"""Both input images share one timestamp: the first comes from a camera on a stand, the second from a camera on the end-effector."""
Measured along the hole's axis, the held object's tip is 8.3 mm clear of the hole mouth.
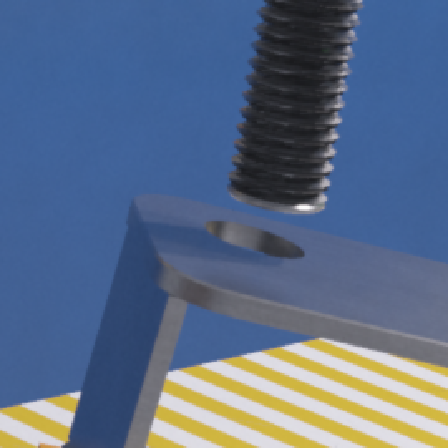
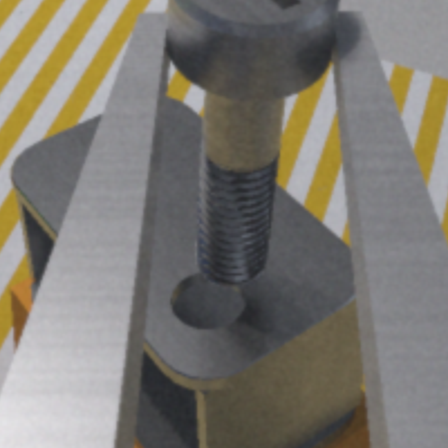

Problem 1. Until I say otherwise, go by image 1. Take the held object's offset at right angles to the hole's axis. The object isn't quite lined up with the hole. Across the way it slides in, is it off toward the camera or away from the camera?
toward
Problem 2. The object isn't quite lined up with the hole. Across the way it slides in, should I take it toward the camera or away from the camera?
away
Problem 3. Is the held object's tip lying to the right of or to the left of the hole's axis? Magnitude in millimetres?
1.3 mm right
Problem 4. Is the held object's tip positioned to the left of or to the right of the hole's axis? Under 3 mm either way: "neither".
neither
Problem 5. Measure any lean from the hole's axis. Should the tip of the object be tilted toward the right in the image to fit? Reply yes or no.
no
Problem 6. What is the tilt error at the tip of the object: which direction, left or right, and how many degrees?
Right, 6°
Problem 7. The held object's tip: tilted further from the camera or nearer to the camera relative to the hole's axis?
Further
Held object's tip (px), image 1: (275, 199)
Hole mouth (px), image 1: (254, 239)
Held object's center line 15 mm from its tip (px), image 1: (292, 105)
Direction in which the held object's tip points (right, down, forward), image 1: [-0.18, 0.93, 0.31]
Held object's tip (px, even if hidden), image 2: (231, 260)
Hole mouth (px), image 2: (208, 299)
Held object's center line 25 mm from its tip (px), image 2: (237, 181)
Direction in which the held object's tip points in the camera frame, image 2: [-0.07, 0.79, 0.61]
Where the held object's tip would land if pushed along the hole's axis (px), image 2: (231, 287)
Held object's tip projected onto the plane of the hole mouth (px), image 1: (260, 250)
